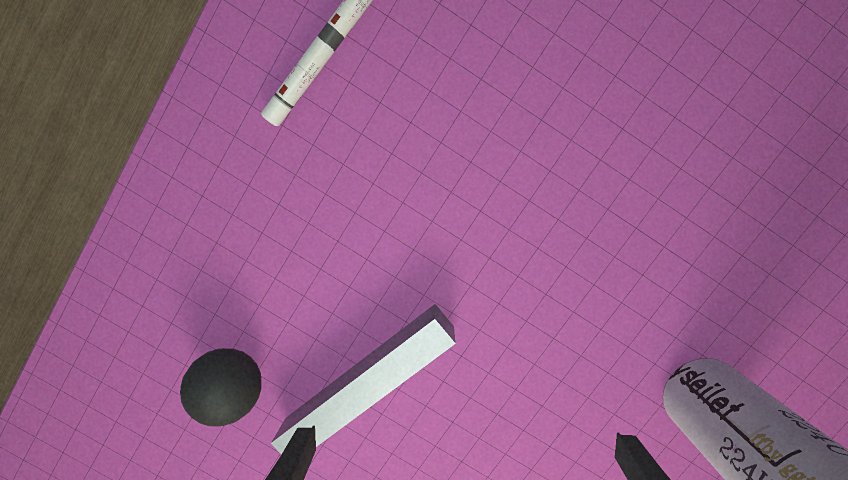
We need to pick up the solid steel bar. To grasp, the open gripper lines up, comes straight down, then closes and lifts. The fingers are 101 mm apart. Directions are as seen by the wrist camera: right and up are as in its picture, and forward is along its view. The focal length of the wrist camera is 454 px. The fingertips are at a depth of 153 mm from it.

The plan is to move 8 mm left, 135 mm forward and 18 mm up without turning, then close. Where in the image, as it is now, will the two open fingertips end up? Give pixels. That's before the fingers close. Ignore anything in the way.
[354, 316] and [513, 319]

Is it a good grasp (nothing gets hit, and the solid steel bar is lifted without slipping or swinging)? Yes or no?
No
